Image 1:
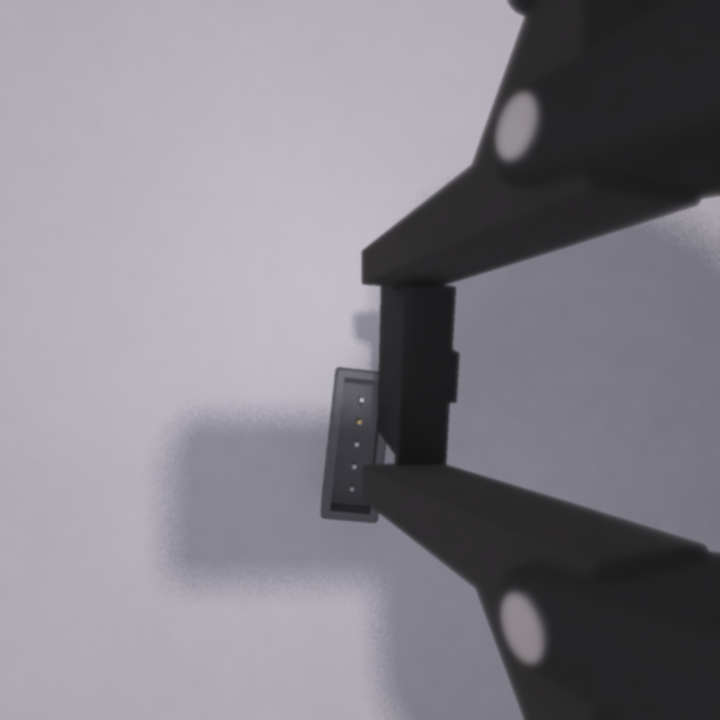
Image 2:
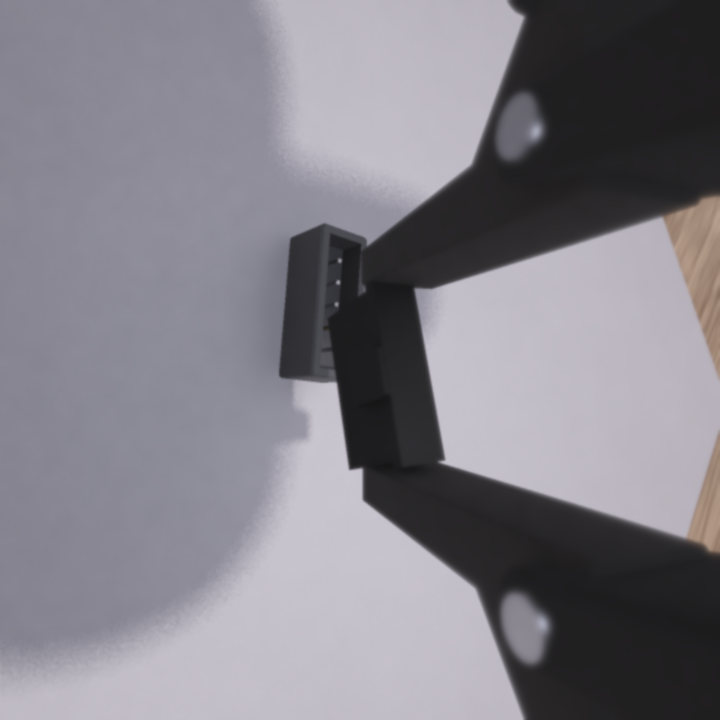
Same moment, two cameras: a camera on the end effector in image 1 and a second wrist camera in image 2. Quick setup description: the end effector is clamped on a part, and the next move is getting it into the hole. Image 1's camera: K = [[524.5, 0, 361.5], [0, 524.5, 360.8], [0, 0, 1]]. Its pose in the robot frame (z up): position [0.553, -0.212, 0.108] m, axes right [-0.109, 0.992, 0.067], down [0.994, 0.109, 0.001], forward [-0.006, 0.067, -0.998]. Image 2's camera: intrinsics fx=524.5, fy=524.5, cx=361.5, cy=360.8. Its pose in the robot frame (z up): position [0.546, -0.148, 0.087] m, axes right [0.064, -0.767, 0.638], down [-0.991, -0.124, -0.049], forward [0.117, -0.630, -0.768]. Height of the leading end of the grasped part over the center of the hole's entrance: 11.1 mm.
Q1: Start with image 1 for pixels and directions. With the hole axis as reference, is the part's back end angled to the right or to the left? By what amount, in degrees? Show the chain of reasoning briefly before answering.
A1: Leading end at [398, 358]
10 mm back along its center line: [416, 372]
If it were straight, that would be at [407, 358]
The difference has a component of 9.4 px to the right
At about 6.81 px/mm, that's 9.4 / 6.81 = 1.4 mm
Its back end leans asin(1.4 / 10) = 8° that way, so its leading end points to the left
Answer: right, 8 degrees
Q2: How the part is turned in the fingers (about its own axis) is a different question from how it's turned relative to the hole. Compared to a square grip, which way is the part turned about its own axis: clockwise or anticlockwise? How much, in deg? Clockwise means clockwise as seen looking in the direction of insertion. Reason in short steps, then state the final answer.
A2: Across its leading end, its midline runs from [395, 428] to [400, 284]
Square in the fingers, that would run from [394, 428] to [402, 284]
So it's rolled about 2° anticlockwise
Answer: anticlockwise, 2 degrees
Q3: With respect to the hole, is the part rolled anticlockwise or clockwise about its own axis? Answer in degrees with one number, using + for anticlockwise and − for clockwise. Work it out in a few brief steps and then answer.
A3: Across its leading end, its midline runs from [395, 428] to [400, 284]
Matched to the hole, that would run from [387, 428] to [409, 285]
So it's rolled about 7° anticlockwise
Answer: 7
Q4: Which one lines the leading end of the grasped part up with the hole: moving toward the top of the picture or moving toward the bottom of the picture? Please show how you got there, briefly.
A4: Leading end at [398, 358], hole at [357, 445]
Gap along the axis ≈ 11.1 mm
Pushed straight in, it lands at [390, 358]
Its miss has a component of 87.0 px toward the top of the picture
Scale that way ≈ 5.41 px/mm
Offset = 87.0 / 5.41 = 16.1 mm
Answer: down
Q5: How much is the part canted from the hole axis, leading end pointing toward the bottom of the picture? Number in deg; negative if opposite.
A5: -12
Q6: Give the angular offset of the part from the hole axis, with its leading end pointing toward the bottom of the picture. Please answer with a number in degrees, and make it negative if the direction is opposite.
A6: -12
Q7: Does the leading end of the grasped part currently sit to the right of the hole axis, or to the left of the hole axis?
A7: right
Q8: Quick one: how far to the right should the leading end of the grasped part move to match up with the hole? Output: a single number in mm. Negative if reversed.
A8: -6.1
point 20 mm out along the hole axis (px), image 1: [365, 468]
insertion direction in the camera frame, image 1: [-0.07, 0.00, 1.00]
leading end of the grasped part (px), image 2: [355, 391]
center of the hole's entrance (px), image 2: [341, 303]
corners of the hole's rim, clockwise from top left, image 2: [330, 232], [361, 243], [352, 372], [320, 367]
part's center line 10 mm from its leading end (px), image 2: [390, 376]
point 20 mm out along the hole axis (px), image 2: [420, 285]
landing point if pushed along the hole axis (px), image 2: [315, 391]
